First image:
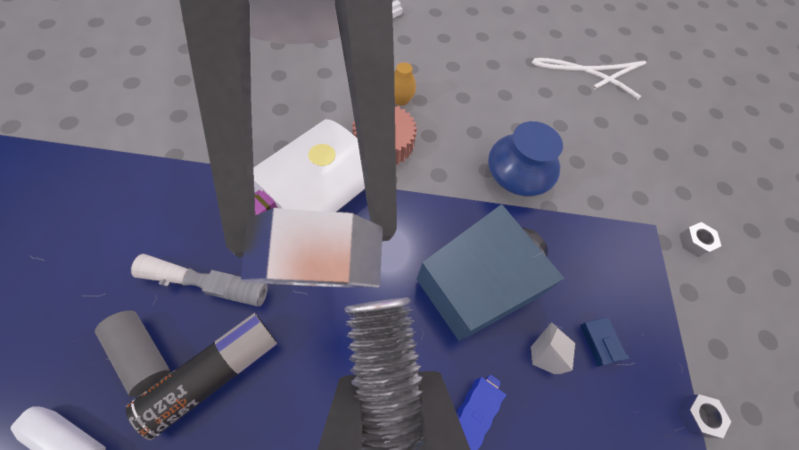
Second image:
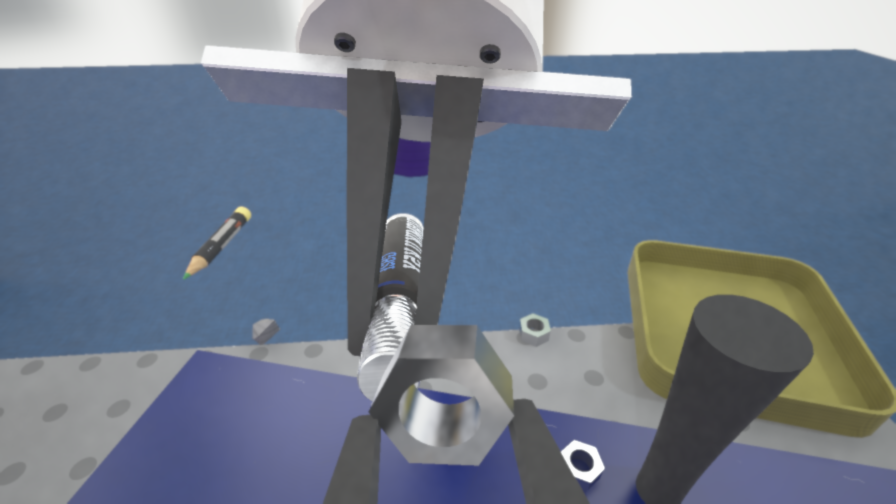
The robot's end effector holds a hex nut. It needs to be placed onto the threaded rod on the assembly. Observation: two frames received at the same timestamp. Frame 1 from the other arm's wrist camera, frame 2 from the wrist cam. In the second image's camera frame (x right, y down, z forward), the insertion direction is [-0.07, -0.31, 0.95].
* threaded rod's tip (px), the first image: (377, 302)
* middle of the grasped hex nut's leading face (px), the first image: (312, 284)
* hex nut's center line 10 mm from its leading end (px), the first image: (316, 224)
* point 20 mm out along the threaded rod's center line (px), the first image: (363, 190)
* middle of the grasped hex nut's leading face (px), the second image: (446, 373)
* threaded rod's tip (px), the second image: (388, 380)
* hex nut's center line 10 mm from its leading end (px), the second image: (439, 412)
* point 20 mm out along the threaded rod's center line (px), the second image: (380, 464)
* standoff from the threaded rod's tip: 4.4 mm
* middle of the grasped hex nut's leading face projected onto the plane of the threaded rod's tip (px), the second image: (445, 360)
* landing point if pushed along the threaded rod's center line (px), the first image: (314, 311)
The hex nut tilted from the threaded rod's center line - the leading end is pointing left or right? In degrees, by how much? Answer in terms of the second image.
right, 10 deg
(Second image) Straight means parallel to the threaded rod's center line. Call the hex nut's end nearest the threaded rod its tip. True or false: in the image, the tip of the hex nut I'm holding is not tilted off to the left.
True
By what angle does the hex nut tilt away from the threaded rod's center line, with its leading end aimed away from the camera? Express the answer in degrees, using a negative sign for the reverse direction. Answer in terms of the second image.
-1
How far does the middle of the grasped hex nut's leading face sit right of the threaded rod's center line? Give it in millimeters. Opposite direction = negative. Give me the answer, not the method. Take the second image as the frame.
10.3
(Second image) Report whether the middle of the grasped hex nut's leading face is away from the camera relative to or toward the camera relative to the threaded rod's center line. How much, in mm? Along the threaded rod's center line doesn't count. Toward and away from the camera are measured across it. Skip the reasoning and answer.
toward, 4.0 mm
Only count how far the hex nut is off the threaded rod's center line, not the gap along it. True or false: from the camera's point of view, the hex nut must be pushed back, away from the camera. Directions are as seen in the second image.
True
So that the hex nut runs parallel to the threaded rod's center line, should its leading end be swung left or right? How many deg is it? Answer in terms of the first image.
right, 10 deg
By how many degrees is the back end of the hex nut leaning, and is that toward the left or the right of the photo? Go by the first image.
10°, toward the right.
